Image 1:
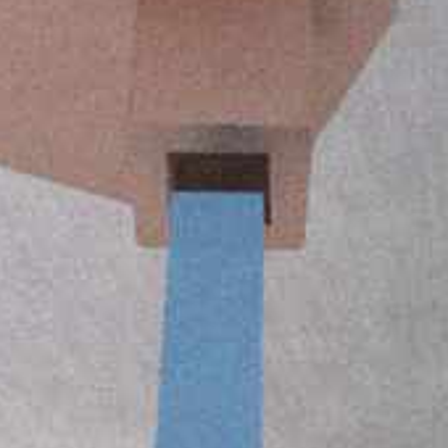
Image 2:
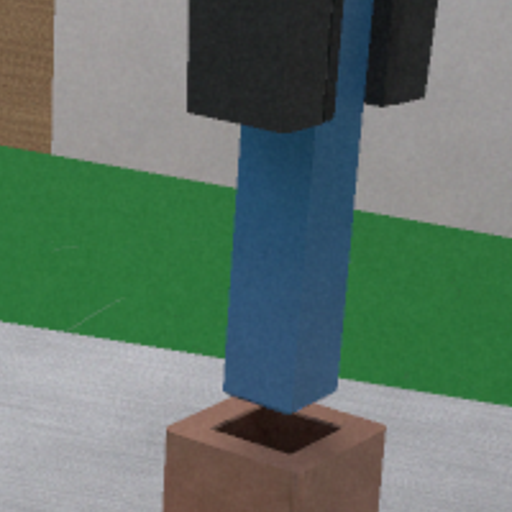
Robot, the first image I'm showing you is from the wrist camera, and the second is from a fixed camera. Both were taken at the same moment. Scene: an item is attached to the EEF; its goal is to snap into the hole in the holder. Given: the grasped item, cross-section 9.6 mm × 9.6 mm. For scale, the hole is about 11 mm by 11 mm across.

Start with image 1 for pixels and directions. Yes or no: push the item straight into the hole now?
Yes. It's lined up and straight, so push it straight in.
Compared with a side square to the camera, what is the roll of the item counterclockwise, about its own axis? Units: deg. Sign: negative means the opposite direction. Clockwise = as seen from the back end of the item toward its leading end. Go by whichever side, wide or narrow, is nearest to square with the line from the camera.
+1.9
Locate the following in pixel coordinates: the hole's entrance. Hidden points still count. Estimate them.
[219, 191]
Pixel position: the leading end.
[218, 219]
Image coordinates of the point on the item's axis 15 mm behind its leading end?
[214, 333]
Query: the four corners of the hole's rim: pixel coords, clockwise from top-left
[167, 153], [271, 155], [268, 225], [171, 224]
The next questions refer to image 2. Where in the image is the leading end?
[279, 395]
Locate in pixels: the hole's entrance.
[277, 427]
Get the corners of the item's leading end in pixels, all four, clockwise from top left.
[230, 395], [270, 377], [329, 395], [289, 415]
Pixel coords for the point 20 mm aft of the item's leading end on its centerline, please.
[293, 231]
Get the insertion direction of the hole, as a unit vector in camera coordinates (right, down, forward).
[-0.06, 0.92, 0.40]
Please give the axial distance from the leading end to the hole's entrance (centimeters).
0.40
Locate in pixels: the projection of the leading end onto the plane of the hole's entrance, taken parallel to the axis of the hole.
[277, 427]
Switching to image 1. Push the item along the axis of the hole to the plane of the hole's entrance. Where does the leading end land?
[219, 191]
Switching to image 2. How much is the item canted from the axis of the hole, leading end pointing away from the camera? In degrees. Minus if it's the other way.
+0.3
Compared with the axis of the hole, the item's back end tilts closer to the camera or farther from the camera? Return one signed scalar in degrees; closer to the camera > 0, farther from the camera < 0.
+0.3
